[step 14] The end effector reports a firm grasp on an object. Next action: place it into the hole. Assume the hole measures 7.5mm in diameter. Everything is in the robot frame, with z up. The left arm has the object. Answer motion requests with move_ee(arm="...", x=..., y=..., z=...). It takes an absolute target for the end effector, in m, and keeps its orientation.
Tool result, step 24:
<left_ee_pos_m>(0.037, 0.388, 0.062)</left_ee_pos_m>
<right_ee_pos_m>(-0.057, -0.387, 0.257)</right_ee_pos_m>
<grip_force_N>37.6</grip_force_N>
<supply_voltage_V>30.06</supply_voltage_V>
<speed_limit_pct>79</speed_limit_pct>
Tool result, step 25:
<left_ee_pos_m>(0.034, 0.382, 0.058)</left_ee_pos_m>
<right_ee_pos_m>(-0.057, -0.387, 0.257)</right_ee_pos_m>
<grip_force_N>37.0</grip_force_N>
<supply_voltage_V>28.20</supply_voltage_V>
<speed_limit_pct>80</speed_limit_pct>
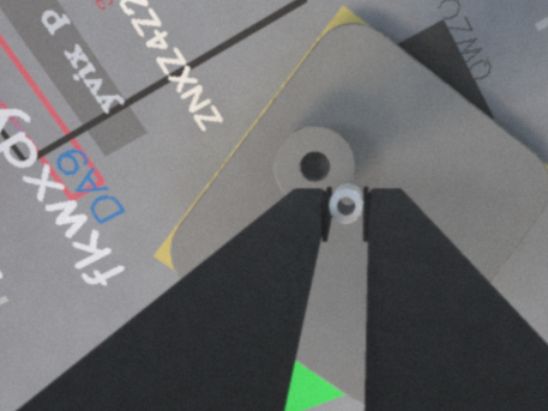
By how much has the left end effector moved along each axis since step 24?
(-0.003, -0.006, -0.004)

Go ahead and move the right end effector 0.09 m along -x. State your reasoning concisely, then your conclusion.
Now at (-0.057, -0.387, 0.257)
Move by (-0.090, 0.000, 0.000)
x: -0.057 - 0.090 = -0.147
y: -0.387 + 0.000 = -0.387
z: 0.257 + 0.000 = 0.257
=> move_ee(arm="right", x=-0.147, y=-0.387, z=0.257)
